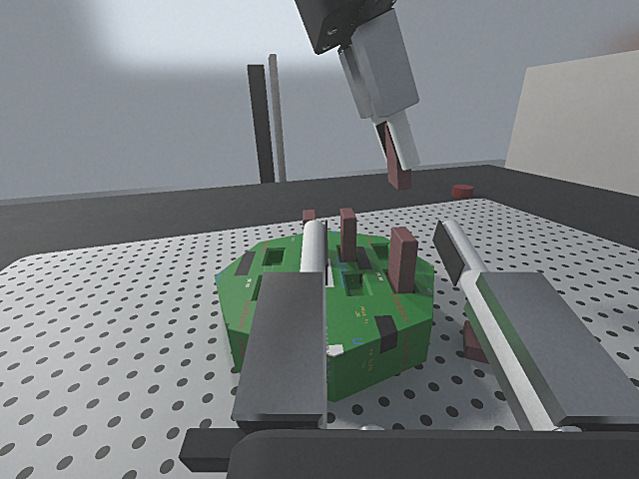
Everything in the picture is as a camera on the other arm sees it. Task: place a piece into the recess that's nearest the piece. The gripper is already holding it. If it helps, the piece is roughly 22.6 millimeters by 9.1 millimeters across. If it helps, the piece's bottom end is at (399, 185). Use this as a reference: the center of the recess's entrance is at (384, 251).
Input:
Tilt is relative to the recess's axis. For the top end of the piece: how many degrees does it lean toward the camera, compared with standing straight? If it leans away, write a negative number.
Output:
+5°
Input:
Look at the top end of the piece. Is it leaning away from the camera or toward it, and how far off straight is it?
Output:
Toward the camera, 5 degrees
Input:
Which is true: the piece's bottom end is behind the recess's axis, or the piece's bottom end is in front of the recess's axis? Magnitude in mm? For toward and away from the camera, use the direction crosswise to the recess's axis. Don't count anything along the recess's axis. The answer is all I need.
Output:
Behind, 5.6 mm
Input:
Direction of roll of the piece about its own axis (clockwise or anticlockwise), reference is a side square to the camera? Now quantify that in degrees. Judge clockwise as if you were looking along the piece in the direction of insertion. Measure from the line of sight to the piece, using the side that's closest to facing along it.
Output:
Anticlockwise, 17°
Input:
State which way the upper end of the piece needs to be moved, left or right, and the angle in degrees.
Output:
Right, 7 degrees
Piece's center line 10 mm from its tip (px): (398, 171)
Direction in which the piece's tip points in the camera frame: [0.17, 0.88, 0.45]
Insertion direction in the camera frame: [0.03, 0.91, 0.41]
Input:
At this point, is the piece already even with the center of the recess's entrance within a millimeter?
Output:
No
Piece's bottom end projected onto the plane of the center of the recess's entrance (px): (394, 248)
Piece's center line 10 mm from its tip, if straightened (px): (400, 170)
